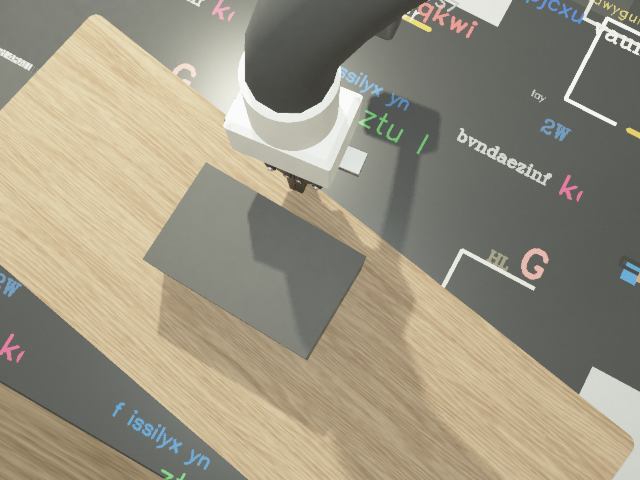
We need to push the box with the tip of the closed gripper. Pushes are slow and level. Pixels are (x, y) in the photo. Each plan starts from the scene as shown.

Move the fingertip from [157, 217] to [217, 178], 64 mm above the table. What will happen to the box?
It slides, and turns clockwise by about 15° (seen from above).

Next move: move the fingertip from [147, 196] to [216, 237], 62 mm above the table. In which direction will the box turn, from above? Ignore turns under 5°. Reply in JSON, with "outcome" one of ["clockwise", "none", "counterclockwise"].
{"outcome": "none"}

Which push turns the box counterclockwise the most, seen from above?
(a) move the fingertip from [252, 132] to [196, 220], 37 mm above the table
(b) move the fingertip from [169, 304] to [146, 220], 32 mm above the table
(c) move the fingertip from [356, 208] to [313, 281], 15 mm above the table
(a)
